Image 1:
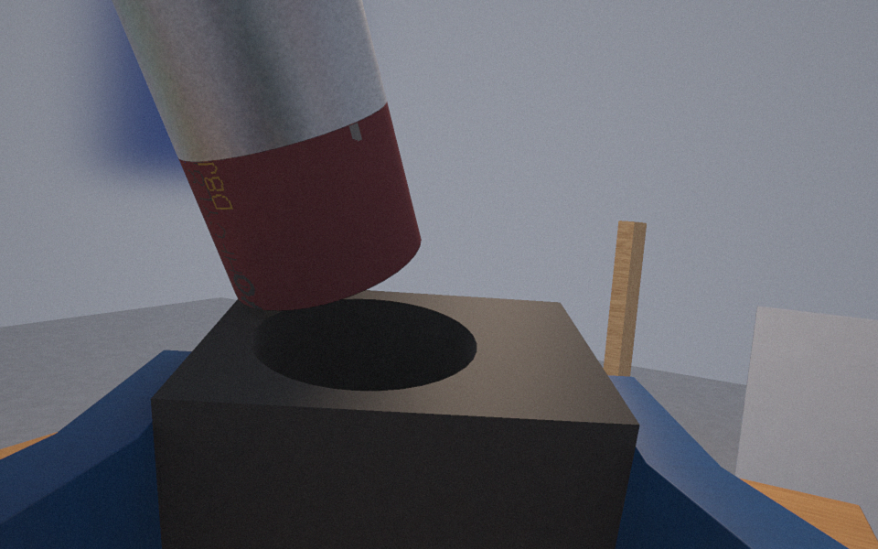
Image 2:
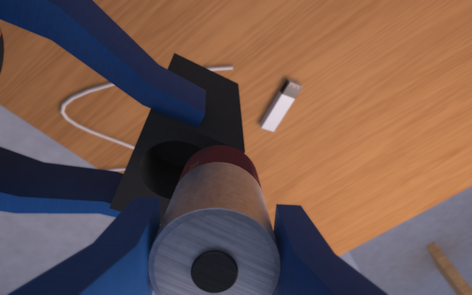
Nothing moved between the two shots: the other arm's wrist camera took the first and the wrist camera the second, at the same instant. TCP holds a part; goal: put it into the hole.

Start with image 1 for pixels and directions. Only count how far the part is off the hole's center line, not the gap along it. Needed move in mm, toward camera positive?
17.6 mm

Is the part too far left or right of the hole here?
left

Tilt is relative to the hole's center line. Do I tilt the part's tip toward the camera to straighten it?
Yes.

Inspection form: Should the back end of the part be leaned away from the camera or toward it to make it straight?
The back end should be leaned 7° away from the camera.

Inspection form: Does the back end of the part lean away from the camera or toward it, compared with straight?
The back end leans 7° toward the camera.

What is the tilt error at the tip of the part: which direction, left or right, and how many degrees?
Right, 18°

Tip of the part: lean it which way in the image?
Left
